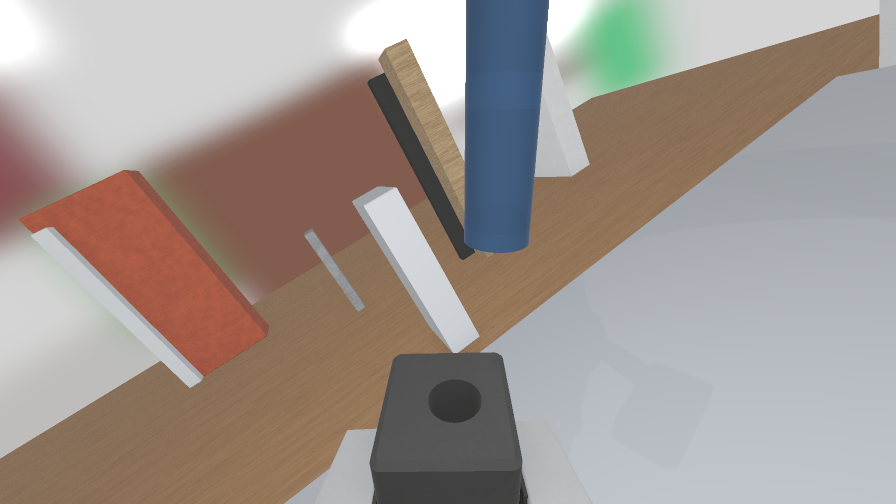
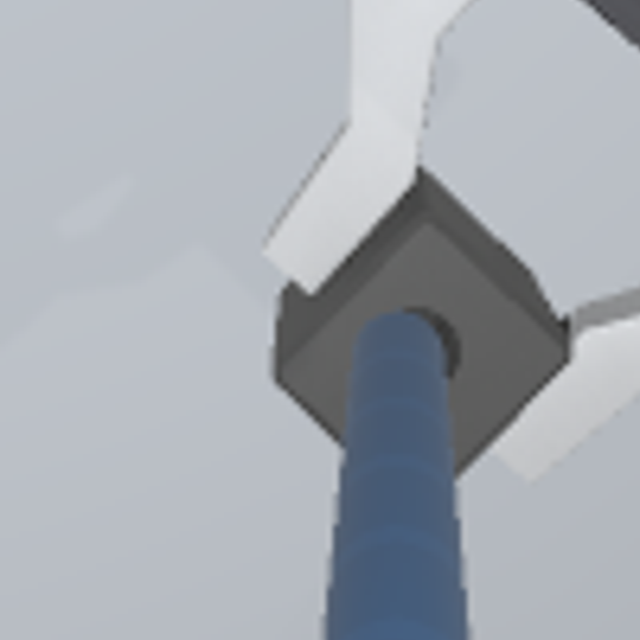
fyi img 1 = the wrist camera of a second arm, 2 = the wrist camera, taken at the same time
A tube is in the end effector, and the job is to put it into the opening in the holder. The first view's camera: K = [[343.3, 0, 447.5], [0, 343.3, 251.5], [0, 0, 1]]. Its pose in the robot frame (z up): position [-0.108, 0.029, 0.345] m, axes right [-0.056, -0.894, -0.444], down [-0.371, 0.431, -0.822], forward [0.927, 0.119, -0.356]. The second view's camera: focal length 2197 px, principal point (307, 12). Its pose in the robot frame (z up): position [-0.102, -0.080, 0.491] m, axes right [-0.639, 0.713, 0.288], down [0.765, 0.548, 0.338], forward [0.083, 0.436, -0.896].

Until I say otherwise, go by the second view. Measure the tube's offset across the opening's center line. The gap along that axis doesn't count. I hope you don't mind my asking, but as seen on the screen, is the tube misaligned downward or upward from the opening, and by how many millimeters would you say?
Upward, 6 mm
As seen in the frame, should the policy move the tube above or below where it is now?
Below
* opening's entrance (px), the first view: (454, 399)
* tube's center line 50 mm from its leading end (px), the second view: (397, 517)
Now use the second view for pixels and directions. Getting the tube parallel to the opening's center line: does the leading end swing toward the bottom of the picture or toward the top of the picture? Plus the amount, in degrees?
0°
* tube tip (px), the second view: (398, 357)
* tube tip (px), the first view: (496, 240)
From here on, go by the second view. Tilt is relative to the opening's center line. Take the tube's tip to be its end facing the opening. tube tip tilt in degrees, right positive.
2
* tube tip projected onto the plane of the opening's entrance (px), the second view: (388, 296)
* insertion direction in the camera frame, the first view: [0.03, 0.91, 0.41]
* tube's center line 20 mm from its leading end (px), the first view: (504, 64)
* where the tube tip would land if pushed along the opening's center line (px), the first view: (491, 409)
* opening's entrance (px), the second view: (416, 351)
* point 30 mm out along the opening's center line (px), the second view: (430, 420)
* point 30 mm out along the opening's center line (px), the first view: (449, 235)
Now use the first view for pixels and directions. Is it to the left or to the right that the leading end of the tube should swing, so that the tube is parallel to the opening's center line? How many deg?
right, 1°
